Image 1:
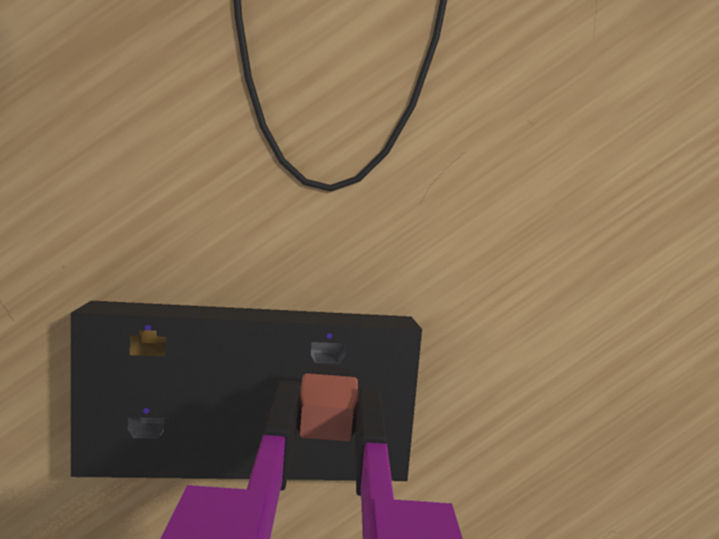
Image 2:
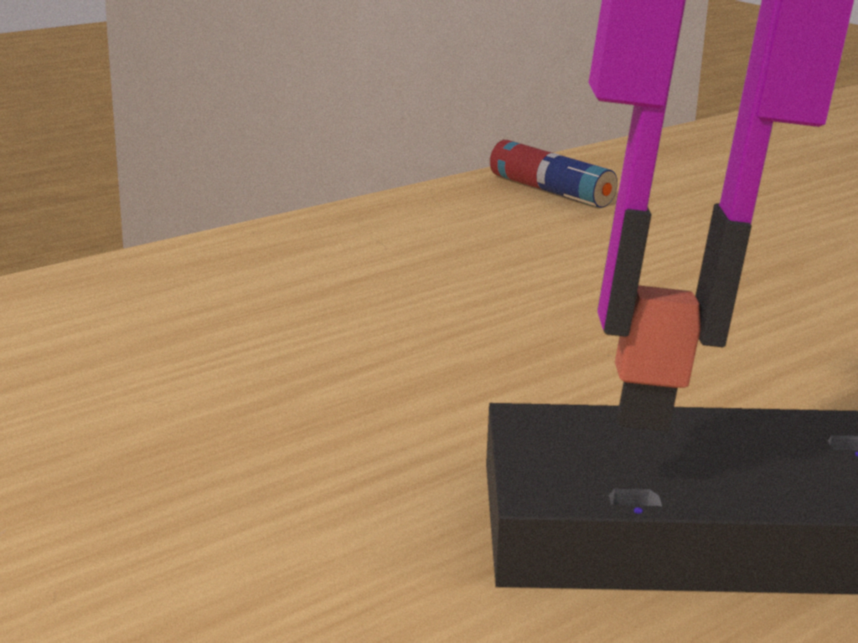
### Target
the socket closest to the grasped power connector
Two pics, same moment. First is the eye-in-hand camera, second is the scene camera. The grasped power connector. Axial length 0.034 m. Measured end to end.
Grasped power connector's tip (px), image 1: (330, 377)
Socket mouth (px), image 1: (328, 353)
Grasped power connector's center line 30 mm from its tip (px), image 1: (327, 416)
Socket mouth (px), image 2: (634, 497)
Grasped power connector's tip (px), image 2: (641, 422)
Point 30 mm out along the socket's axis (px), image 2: (644, 392)
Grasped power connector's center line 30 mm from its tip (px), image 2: (663, 312)
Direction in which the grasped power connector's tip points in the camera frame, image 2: [-0.12, 0.92, 0.37]
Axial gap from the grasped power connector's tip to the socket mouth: 20.7 mm
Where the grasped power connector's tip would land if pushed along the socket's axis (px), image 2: (634, 493)
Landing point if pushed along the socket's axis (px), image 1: (327, 358)

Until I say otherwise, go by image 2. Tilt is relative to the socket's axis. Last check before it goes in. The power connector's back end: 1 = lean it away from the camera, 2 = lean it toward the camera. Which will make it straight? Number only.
2

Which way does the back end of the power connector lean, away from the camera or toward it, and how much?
Away from the camera, 3 degrees.

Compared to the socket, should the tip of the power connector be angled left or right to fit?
Right.

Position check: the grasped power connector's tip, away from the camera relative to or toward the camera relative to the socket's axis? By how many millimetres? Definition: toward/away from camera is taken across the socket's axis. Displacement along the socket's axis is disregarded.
Away, 1.9 mm

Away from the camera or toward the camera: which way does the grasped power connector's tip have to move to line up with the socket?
Toward

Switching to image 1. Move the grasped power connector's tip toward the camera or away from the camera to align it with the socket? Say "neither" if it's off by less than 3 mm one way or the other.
neither
